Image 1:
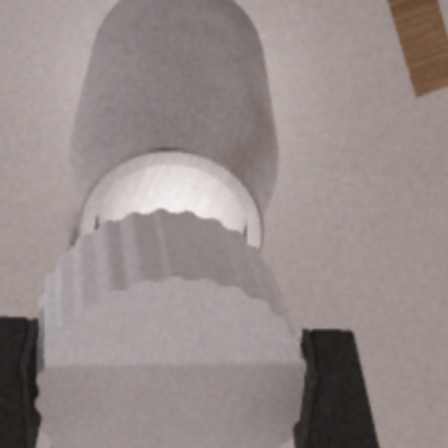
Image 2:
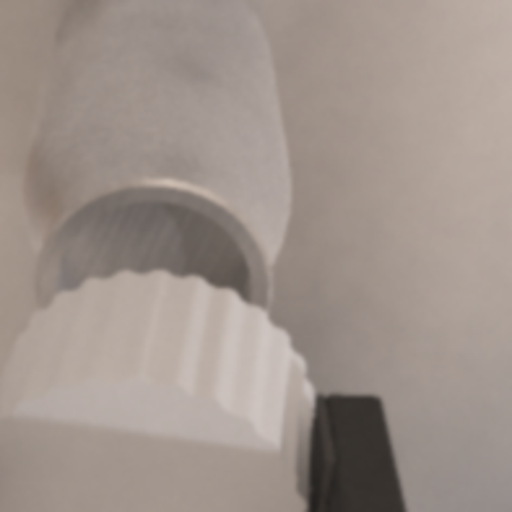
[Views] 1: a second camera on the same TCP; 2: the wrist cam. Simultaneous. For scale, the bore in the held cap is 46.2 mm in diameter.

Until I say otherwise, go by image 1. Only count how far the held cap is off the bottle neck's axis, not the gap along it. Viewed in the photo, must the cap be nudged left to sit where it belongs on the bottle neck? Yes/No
No

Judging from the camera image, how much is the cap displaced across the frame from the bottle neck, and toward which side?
1 mm toward the left

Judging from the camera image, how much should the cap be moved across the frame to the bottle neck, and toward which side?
1 mm toward the right

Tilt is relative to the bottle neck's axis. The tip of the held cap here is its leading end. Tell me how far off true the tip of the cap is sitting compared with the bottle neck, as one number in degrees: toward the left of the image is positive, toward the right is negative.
6°

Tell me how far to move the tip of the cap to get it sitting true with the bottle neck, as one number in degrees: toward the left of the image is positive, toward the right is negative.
-6°

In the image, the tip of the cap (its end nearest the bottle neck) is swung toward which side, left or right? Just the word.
left

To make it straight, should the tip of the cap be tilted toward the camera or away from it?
The tip should be tilted 3° toward the camera.

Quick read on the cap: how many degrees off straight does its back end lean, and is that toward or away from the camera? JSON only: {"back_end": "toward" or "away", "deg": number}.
{"back_end": "toward", "deg": 3}

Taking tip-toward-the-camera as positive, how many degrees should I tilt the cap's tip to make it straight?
3 degrees
